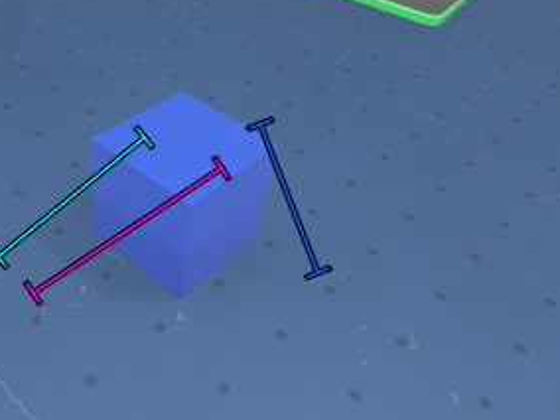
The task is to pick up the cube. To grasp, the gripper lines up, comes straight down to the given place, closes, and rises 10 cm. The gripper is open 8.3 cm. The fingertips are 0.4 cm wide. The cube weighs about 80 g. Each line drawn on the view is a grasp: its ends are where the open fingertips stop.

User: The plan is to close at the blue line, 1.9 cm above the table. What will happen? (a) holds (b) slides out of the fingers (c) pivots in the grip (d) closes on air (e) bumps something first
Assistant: d
